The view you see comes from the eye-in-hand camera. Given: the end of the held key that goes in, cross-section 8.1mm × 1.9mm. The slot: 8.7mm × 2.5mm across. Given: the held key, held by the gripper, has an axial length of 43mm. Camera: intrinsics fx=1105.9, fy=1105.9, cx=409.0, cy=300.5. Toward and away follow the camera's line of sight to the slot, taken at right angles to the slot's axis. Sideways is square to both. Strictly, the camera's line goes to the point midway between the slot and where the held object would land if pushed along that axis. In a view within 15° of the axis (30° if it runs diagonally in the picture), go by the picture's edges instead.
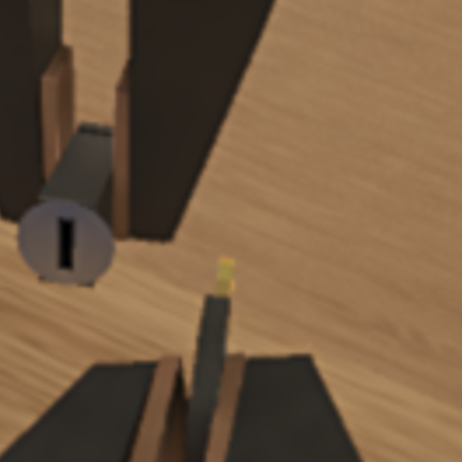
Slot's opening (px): [65, 244]
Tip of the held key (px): [227, 269]
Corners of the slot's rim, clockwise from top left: [57, 217], [75, 219], [73, 270], [57, 268]
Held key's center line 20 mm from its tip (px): [216, 338]
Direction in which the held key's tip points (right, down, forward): [-0.08, -0.45, 0.89]
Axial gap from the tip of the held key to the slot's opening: 10.2 mm
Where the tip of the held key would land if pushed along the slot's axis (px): [234, 235]

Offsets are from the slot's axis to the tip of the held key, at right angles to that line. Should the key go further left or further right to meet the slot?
left

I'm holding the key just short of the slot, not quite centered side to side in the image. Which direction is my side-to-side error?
Rightward.

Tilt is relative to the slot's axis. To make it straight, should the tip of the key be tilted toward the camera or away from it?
The tip should be tilted 5° toward the camera.

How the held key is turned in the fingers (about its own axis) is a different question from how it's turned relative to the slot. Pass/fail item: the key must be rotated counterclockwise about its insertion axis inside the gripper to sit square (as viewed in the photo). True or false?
True

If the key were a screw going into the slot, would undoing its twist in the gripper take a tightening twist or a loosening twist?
It would take a loosening twist of 11 degrees.

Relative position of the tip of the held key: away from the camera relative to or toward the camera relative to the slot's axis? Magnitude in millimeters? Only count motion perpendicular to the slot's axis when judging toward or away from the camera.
Toward, 10.7 mm

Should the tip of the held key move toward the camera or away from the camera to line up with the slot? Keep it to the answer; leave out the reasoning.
Away
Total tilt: 5°
